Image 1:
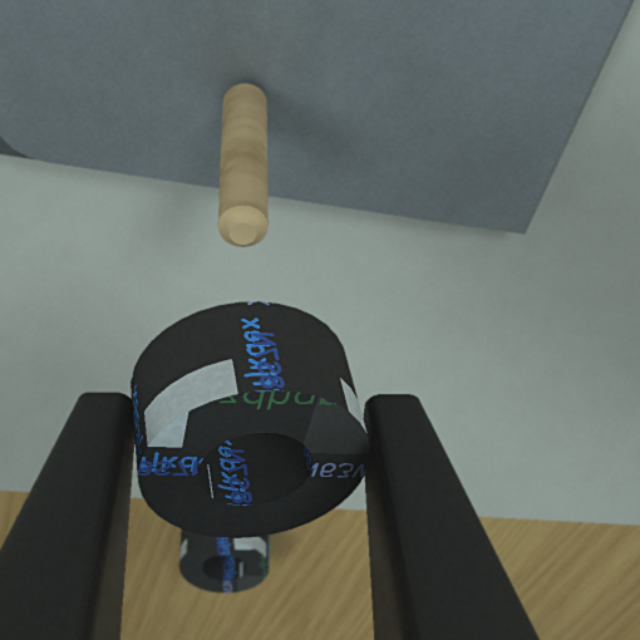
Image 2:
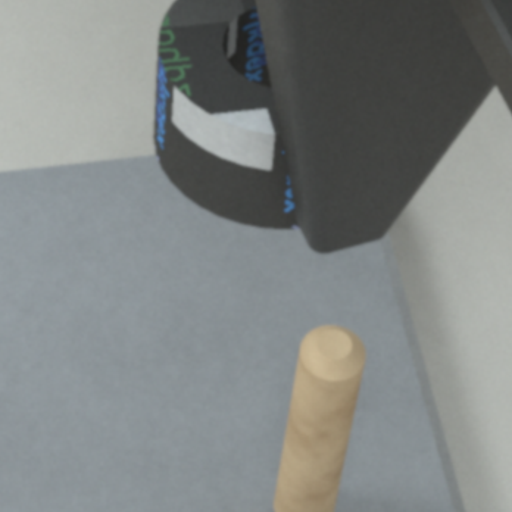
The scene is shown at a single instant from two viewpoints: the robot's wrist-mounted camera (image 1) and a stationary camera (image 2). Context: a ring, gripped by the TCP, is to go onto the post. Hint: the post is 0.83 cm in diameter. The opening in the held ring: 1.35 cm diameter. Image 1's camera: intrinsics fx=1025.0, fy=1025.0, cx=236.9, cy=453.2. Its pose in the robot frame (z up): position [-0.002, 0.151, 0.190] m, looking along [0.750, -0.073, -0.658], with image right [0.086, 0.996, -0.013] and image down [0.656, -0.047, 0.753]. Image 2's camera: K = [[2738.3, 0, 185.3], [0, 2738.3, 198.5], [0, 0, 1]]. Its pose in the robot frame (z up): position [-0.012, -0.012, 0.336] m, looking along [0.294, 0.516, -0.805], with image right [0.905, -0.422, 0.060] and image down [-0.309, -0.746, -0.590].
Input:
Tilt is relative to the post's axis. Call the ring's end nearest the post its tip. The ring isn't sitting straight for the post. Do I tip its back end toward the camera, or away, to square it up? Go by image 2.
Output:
Toward

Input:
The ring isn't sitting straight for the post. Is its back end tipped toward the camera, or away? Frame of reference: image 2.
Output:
Away

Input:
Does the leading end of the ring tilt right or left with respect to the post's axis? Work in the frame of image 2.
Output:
Right

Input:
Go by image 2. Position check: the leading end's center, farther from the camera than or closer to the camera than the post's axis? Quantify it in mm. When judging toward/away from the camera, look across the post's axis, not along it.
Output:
5.9 mm closer
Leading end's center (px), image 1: (239, 381)
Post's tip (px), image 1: (242, 233)
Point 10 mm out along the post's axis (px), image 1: (242, 273)
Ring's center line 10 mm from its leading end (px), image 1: (250, 442)
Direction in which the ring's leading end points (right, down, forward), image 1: [-0.13, -0.77, 0.63]
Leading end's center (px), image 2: (277, 142)
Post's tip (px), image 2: (334, 344)
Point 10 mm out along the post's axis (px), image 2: (343, 299)
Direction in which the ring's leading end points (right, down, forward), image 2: [-0.04, 0.70, 0.71]
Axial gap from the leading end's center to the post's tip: 46.0 mm
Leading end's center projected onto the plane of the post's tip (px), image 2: (244, 369)
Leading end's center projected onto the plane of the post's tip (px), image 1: (242, 170)
